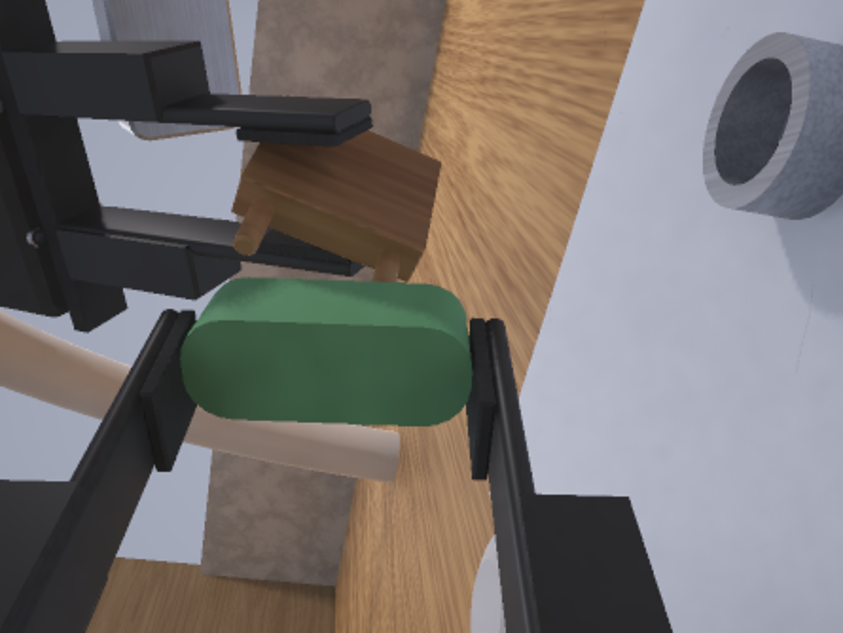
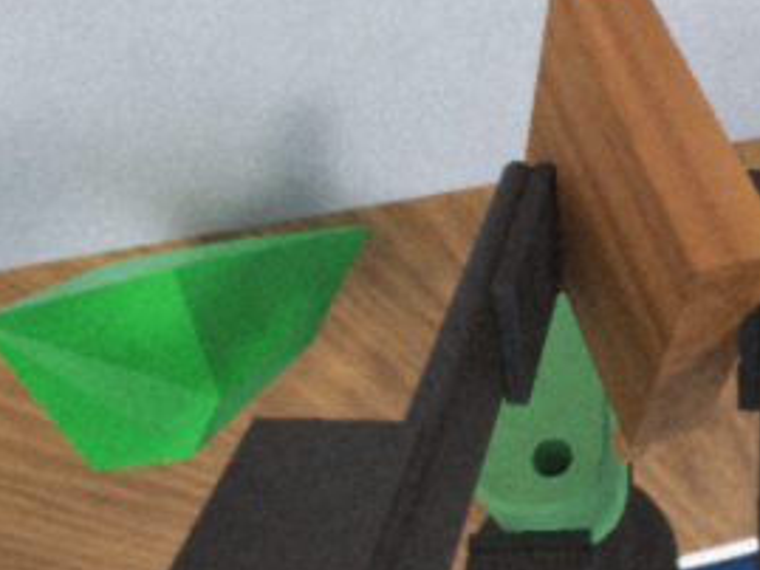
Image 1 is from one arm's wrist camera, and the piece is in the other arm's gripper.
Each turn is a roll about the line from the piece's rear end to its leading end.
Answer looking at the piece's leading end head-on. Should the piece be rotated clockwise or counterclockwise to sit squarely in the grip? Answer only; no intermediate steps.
Counterclockwise
